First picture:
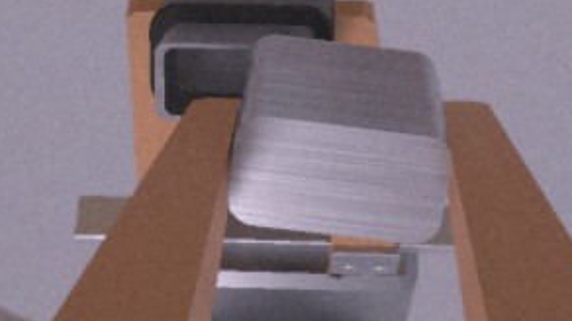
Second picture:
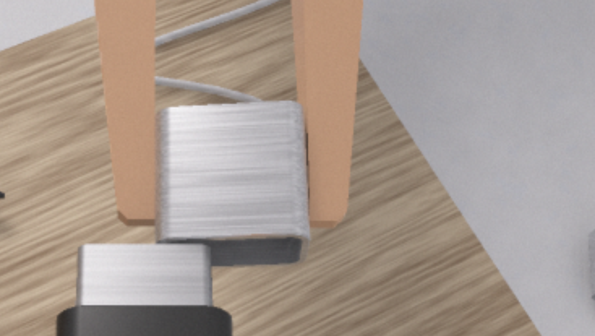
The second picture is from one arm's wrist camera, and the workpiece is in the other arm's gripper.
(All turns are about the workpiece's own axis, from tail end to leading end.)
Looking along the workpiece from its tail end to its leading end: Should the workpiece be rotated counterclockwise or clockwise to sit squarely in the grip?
counterclockwise
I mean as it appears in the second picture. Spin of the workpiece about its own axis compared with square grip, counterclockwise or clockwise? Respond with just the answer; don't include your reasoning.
counterclockwise
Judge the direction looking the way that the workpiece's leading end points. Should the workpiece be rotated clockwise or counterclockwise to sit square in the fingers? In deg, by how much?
counterclockwise, 7 deg
